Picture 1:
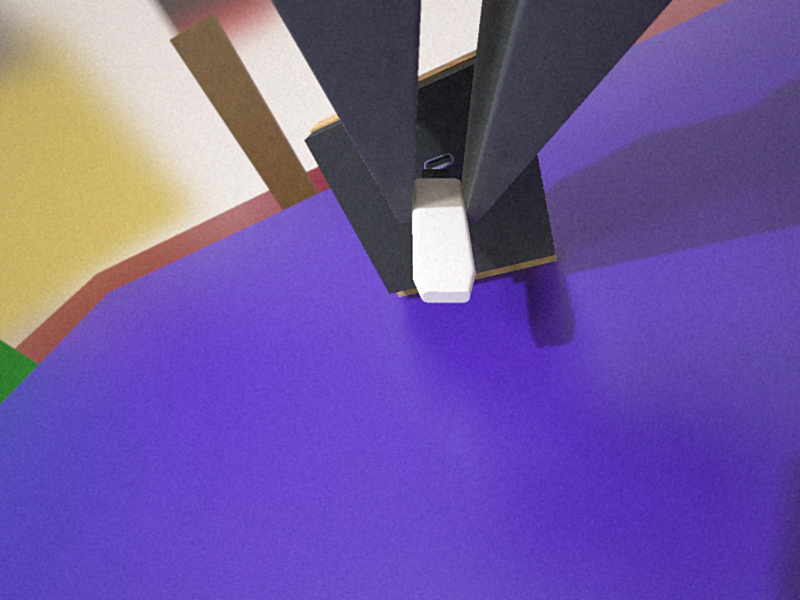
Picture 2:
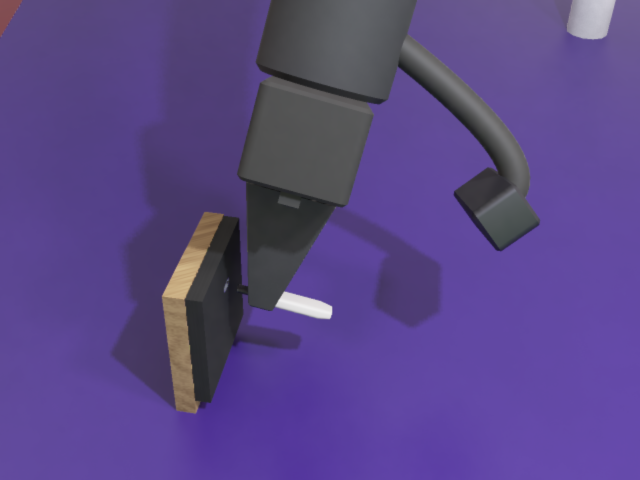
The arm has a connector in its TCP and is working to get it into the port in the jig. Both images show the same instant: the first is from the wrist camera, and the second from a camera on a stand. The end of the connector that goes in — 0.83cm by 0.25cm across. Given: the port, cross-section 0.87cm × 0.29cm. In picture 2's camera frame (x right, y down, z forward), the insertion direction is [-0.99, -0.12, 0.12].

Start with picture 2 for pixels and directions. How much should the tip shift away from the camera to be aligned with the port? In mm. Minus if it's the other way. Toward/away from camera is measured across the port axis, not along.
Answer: 0.4
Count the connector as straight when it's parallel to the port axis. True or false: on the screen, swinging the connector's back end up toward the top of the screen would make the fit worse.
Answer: False
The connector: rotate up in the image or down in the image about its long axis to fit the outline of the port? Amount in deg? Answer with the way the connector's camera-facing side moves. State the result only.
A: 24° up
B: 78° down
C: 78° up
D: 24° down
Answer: D
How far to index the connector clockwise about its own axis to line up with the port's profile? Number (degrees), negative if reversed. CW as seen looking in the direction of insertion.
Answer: -24
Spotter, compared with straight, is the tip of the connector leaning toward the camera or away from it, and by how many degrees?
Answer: Toward the camera, 10°
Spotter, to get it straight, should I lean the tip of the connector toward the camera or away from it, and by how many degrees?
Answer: Away from the camera, 10°
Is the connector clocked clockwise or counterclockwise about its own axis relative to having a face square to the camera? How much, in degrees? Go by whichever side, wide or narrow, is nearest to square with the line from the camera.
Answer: Can't tell exactly from this view: probably between 0° and 28° counterclockwise. I'd look again from closer, or from another side.
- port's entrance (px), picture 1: (438, 162)
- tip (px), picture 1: (435, 172)
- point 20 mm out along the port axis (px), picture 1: (434, 190)
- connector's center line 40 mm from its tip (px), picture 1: (443, 270)
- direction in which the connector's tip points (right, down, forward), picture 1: [0.01, -0.79, 0.61]
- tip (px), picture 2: (237, 287)
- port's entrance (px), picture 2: (226, 284)
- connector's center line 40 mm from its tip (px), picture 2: (315, 308)
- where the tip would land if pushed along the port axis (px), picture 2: (226, 286)
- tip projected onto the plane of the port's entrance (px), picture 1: (436, 164)
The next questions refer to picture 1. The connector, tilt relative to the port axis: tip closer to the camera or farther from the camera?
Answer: closer
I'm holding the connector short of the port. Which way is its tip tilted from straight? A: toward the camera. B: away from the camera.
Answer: A
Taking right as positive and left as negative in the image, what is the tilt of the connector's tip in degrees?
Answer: -8°
